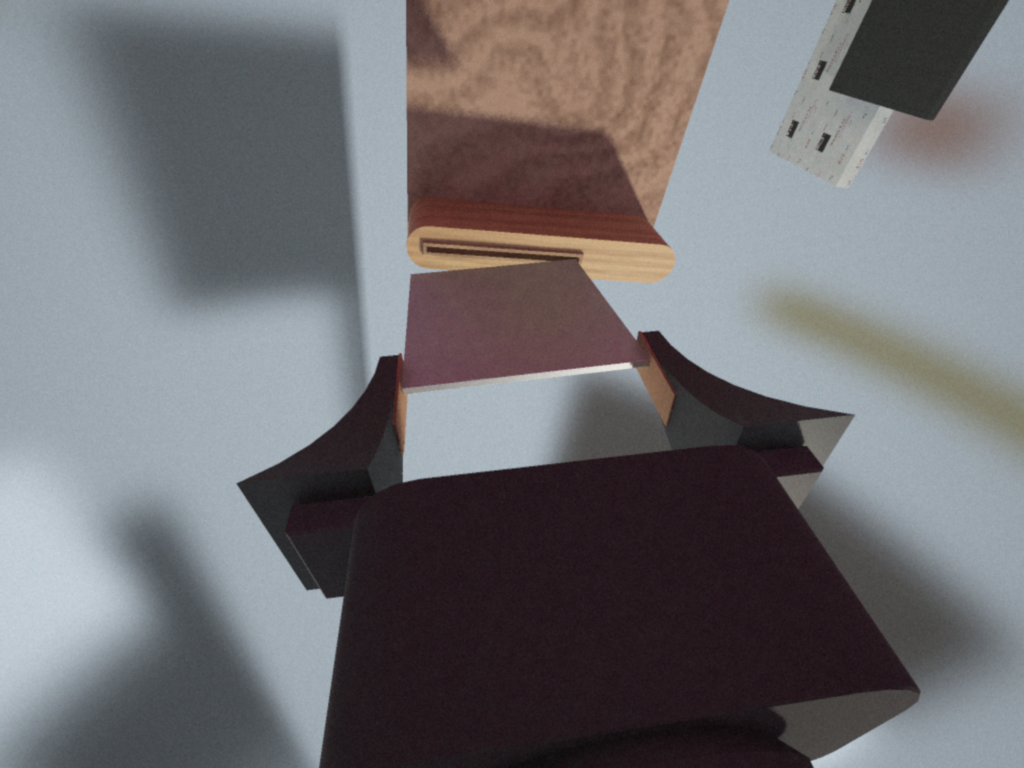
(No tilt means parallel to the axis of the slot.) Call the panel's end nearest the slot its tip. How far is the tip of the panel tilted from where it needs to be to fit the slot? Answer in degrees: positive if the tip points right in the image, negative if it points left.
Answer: -2.6°
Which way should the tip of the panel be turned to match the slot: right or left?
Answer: Right
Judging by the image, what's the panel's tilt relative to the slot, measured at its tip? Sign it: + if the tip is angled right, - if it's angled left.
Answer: -2.6°
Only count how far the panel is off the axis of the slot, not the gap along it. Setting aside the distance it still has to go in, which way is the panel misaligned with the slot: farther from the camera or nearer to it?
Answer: Nearer
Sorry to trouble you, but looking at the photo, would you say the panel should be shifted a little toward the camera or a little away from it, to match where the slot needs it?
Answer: away
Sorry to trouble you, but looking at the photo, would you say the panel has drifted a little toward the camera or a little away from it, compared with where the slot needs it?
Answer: toward
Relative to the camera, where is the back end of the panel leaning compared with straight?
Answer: Toward the camera
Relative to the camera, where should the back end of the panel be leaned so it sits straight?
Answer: Away from the camera
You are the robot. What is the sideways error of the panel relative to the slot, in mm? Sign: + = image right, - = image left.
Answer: -5.2 mm
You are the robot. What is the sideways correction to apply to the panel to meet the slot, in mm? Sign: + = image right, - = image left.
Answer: +5.2 mm
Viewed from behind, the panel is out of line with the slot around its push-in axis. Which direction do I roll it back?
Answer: Clockwise
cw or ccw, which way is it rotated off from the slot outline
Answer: ccw
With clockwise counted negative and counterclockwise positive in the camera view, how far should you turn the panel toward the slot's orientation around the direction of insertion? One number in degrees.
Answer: -9.1°
